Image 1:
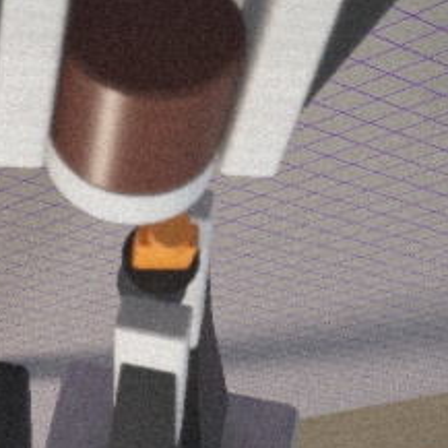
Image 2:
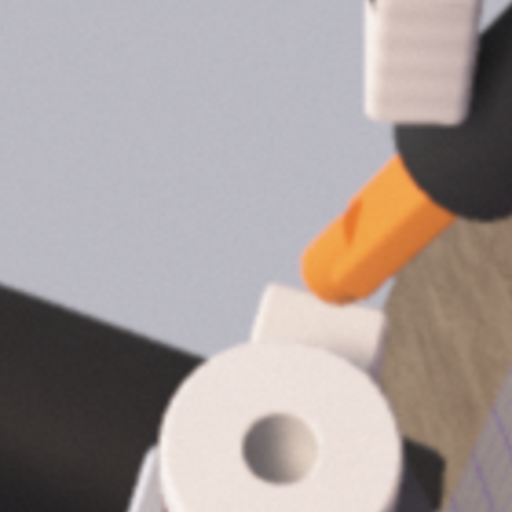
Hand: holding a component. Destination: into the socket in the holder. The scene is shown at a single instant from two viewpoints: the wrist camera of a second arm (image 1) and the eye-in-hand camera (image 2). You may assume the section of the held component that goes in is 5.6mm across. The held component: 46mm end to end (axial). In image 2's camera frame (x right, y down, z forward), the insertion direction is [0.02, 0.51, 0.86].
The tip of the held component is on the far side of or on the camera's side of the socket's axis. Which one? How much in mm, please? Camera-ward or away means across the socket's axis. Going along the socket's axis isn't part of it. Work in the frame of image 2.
far side, 7.1 mm
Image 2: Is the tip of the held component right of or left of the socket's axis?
right
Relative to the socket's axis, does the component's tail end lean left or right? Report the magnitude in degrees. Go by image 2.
right, 22.3°
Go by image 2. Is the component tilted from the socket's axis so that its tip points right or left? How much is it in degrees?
left, 22.3°
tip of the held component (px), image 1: (171, 227)
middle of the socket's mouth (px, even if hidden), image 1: (128, 156)
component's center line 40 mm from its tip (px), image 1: (154, 276)
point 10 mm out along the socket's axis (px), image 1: (119, 202)
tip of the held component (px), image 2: (332, 274)
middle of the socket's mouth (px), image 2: (281, 447)
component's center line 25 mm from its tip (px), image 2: (485, 130)
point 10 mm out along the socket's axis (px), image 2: (284, 398)
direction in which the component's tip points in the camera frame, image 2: [-0.36, 0.45, 0.81]
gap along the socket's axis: 18.0 mm
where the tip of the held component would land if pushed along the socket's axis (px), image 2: (324, 371)
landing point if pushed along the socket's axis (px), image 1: (190, 146)
